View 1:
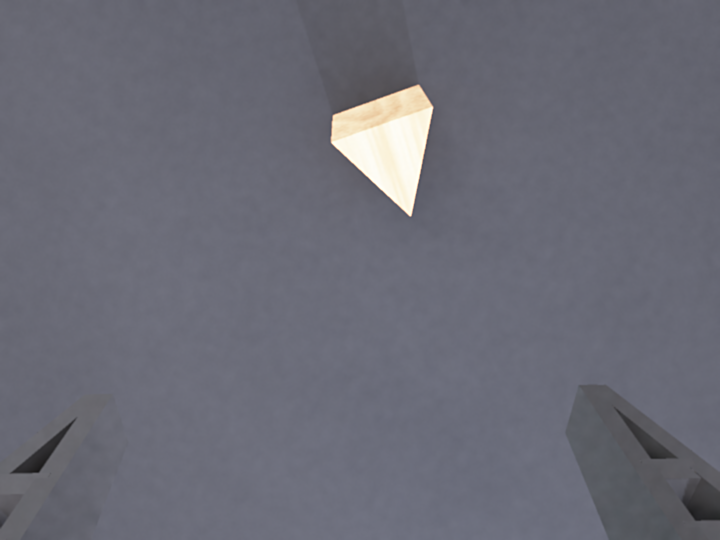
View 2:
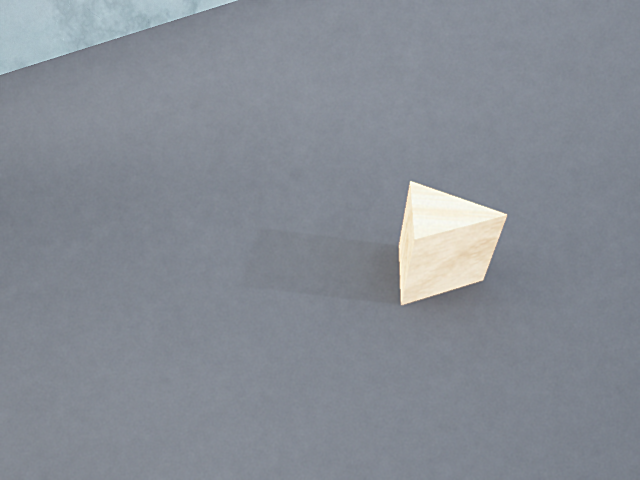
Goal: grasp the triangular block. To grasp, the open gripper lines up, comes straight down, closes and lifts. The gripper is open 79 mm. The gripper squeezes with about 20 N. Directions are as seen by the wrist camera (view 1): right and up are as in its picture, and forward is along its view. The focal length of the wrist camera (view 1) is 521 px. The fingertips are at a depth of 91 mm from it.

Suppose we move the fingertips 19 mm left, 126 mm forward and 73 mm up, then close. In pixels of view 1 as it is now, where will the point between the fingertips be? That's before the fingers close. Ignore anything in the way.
(309, 156)

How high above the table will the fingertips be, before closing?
12 mm

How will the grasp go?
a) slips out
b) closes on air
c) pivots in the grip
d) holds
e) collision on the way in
e

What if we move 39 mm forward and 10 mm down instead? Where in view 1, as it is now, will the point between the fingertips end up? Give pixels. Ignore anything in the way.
(352, 408)

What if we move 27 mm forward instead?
(351, 381)
